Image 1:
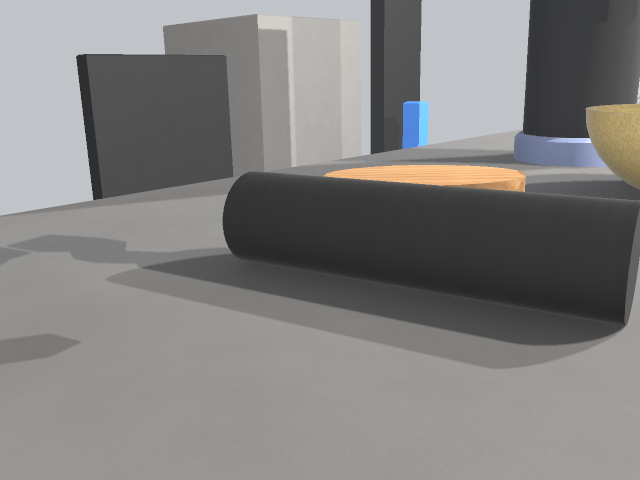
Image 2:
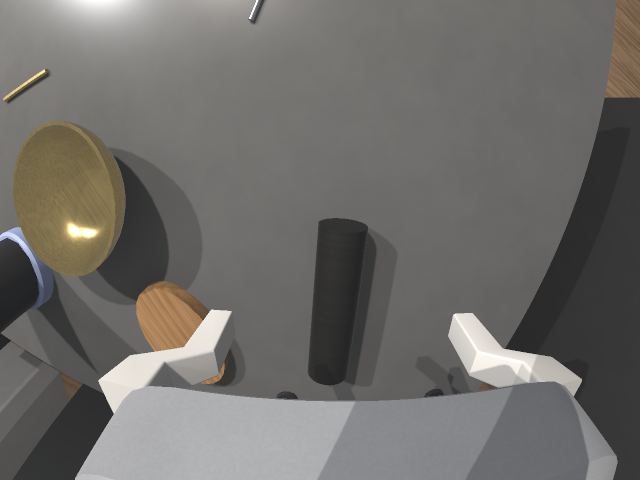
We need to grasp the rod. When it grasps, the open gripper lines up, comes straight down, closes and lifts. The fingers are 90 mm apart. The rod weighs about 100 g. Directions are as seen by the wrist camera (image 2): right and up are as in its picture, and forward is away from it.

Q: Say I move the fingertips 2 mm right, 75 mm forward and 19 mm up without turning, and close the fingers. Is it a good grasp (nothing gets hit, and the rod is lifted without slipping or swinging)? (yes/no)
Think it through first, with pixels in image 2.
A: Open fingertips: (267, 264) and (409, 267)
Their height above the table: 42 mm
Way in: clear.
Between the pads: nothing. They close 8 mm short of it.
Answer: no
